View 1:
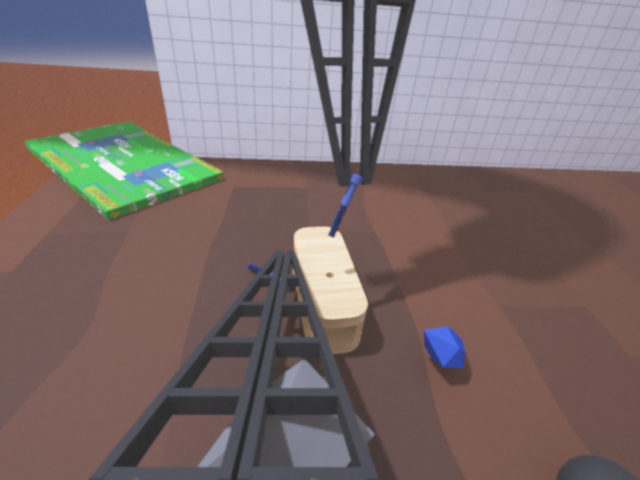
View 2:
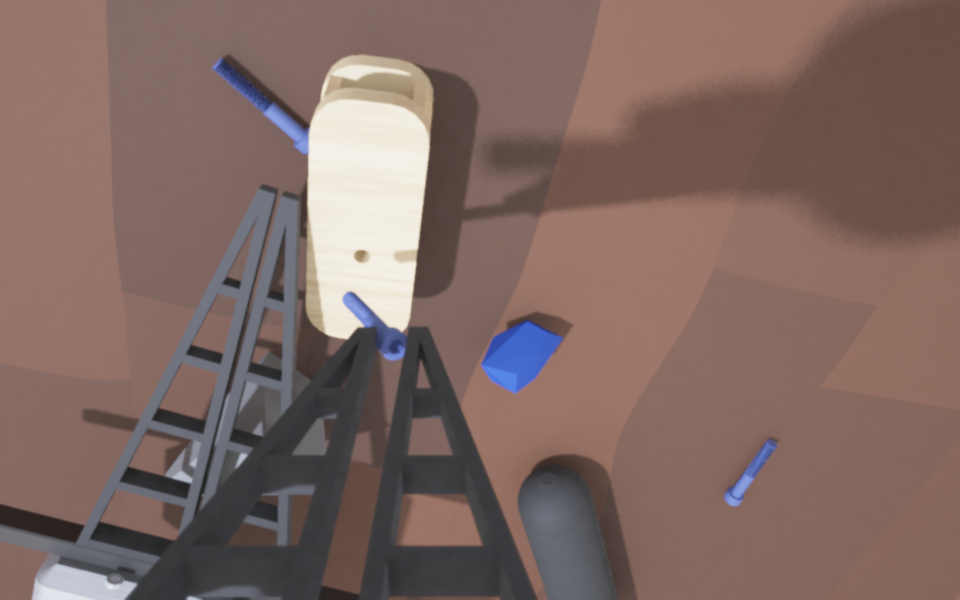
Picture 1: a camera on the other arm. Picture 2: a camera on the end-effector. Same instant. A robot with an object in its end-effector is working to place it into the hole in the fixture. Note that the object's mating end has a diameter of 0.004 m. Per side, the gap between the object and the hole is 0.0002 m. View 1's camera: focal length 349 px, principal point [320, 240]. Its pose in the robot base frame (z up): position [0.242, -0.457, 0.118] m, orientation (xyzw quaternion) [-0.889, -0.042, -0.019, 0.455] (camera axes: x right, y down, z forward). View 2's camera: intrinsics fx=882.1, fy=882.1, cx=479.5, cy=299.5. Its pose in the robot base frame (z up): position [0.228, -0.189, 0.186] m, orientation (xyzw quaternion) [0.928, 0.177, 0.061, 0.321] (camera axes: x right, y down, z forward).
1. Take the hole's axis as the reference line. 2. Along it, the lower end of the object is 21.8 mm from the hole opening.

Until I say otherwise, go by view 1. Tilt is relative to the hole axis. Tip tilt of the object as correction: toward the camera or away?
As correction, the tip should be tilted 26° away from the camera.
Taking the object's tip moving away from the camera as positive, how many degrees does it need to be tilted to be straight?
26°
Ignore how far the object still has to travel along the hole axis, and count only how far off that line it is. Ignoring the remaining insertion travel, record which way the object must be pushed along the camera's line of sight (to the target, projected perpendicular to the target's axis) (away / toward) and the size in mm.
Toward, 3 mm
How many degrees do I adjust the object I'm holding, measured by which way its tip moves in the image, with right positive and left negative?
17°
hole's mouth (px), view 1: [329, 275]
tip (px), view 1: [330, 236]
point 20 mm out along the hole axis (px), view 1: [333, 243]
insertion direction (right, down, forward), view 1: [-0.07, 0.81, 0.59]
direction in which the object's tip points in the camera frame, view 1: [-0.39, 0.90, 0.18]
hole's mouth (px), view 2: [362, 256]
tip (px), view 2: [349, 298]
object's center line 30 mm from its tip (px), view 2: [394, 344]
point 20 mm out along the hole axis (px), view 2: [353, 304]
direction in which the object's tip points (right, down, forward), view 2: [-0.43, -0.32, 0.84]
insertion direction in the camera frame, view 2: [0.00, -0.62, 0.79]
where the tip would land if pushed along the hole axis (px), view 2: [359, 246]
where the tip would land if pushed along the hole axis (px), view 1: [327, 271]
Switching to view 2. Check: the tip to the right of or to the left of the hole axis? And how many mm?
left, 1 mm
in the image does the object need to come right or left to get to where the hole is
right
